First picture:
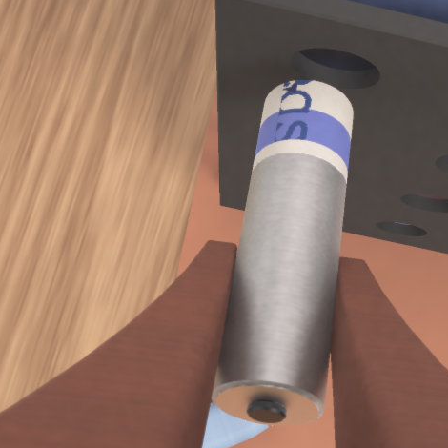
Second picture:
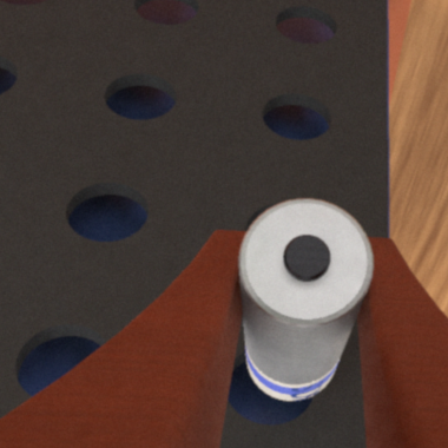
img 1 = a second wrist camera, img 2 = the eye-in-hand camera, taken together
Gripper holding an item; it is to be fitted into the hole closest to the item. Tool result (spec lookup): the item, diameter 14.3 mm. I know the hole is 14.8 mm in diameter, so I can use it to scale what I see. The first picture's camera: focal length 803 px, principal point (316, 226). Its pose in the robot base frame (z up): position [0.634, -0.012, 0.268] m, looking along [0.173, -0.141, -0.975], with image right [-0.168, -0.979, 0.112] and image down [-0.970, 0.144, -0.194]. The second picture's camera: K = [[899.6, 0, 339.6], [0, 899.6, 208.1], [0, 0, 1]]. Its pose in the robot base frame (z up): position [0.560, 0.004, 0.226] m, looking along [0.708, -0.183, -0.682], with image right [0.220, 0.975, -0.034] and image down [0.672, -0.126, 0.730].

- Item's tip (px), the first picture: (308, 110)
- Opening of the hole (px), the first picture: (335, 69)
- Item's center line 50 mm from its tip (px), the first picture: (267, 406)
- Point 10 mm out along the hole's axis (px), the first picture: (323, 127)
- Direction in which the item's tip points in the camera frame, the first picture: [0.10, -0.82, 0.56]
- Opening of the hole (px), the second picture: (269, 383)
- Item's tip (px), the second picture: (291, 355)
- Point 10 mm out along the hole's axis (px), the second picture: (275, 349)
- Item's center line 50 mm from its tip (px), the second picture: (306, 259)
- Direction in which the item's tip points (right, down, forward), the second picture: [-0.08, 0.35, 0.93]
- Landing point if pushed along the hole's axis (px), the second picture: (287, 380)
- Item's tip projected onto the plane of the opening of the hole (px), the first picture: (317, 68)

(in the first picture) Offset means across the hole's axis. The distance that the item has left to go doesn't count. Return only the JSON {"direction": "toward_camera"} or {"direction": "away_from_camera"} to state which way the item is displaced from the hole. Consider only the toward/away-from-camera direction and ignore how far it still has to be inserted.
{"direction": "away_from_camera"}

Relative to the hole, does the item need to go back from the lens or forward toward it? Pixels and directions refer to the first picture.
Forward toward the lens, 0.9 mm.

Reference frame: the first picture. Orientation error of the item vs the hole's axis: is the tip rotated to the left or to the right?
Left

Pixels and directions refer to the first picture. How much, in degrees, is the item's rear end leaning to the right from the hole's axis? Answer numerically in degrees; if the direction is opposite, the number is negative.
+3

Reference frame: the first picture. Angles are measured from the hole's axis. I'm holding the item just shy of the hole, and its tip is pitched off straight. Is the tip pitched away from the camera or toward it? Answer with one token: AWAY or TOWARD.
AWAY

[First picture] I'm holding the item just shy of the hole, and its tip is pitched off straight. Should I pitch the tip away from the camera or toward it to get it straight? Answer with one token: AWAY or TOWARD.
TOWARD

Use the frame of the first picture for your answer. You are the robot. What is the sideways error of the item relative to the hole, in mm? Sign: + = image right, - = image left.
-2.9 mm

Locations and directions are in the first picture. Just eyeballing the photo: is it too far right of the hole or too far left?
It's too far left.
